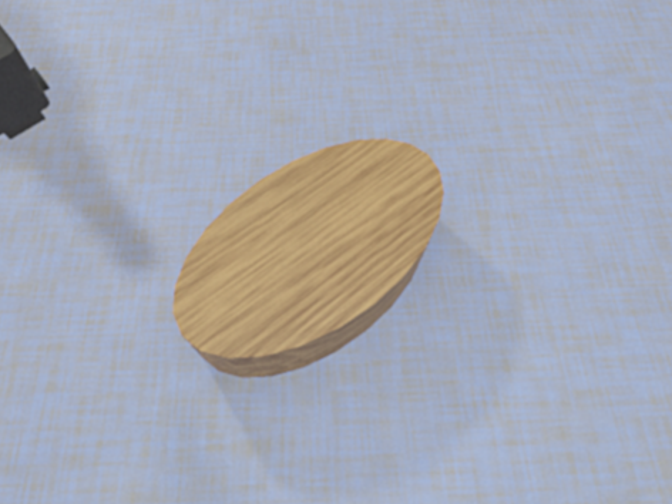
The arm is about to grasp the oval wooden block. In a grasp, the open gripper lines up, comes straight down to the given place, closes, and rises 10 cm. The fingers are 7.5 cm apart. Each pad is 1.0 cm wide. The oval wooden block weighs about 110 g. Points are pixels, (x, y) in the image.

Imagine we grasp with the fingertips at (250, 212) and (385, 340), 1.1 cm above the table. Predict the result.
It's held firmly, and lifts cleanly.
